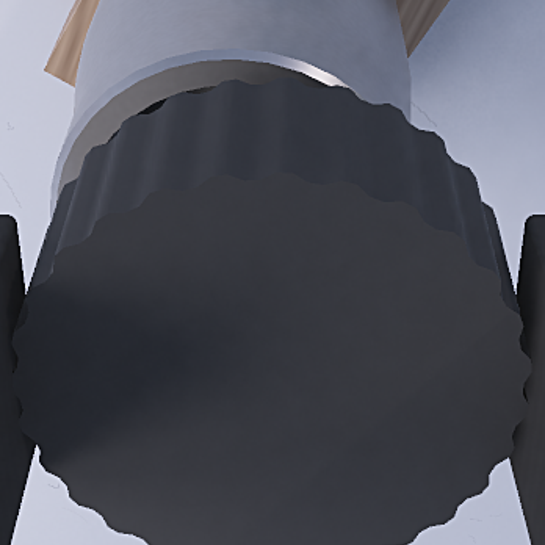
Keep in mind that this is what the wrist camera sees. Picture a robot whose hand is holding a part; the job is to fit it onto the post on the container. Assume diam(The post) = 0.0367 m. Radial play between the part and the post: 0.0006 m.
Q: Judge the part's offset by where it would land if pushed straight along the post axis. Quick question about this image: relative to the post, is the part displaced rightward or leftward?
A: It's displaced rightward.

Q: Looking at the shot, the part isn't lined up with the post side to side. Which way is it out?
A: Right

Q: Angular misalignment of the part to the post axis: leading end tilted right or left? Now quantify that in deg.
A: 0°

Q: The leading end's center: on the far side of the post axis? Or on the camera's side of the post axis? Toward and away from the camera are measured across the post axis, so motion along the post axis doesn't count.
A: far side

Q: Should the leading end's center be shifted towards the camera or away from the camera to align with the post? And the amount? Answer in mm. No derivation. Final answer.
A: towards, 1.2 mm

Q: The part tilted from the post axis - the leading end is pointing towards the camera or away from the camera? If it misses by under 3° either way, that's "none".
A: none

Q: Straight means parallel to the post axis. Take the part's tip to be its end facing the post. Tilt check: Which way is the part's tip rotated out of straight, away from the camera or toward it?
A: The tip is rotated 2° toward the camera.
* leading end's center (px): (273, 286)
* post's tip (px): (233, 225)
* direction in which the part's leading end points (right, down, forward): [0.02, -0.57, 0.82]
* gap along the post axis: 8.7 mm
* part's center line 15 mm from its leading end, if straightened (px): (270, 385)
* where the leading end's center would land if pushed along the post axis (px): (274, 238)
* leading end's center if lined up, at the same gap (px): (229, 272)
